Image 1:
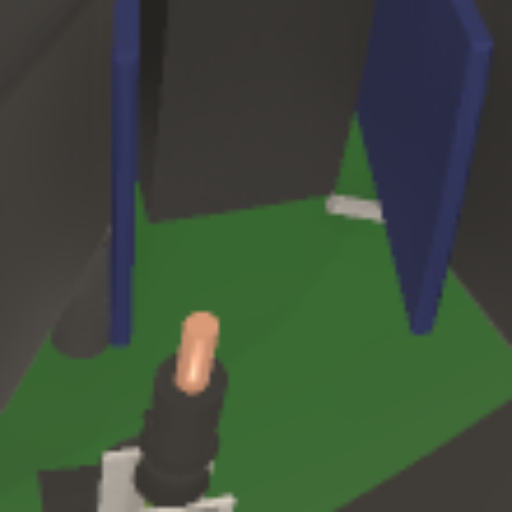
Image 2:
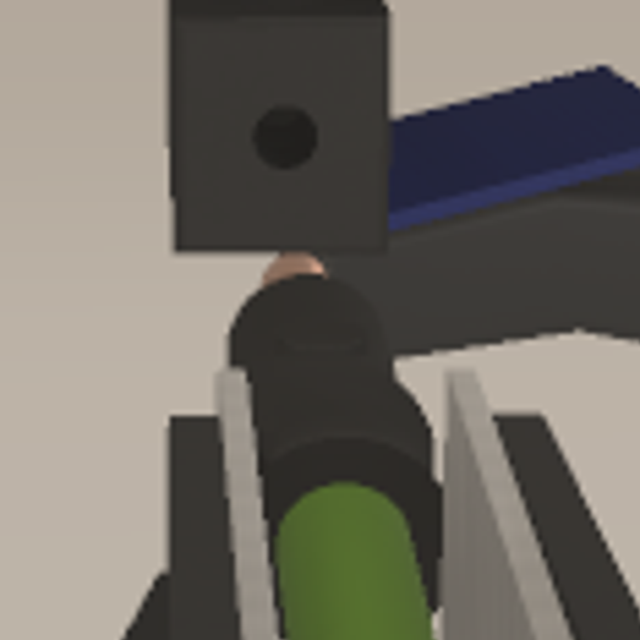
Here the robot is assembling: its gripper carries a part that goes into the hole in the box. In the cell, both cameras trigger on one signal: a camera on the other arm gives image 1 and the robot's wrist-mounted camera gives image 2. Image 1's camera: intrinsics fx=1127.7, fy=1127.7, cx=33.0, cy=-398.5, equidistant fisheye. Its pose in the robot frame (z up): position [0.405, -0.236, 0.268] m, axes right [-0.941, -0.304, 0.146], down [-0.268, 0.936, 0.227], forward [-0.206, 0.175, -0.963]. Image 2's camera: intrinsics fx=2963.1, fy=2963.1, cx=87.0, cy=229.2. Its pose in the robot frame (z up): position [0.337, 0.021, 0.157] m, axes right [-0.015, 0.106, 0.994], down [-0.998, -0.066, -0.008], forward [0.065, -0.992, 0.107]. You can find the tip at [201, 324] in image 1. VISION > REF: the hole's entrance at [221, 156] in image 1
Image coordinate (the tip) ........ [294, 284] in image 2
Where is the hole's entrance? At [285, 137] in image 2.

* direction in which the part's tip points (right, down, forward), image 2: [0.01, -0.27, 0.96]
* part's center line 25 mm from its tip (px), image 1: [182, 425]
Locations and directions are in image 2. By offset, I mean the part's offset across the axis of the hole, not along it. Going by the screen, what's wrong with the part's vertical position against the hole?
It's low
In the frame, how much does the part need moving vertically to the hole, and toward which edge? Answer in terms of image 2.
1.3 mm, toward the top edge
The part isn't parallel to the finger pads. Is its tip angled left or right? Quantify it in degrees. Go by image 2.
0 degrees
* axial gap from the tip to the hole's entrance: 30.9 mm
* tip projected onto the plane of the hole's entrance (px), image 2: [270, 155]
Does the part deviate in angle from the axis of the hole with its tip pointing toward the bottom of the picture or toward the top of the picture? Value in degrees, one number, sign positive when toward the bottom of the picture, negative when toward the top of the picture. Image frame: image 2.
0
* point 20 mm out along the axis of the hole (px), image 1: [201, 279]
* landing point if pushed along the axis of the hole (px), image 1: [231, 146]
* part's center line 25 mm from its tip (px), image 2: [320, 426]
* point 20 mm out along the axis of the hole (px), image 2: [301, 214]
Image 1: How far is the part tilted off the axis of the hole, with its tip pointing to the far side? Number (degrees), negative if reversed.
0
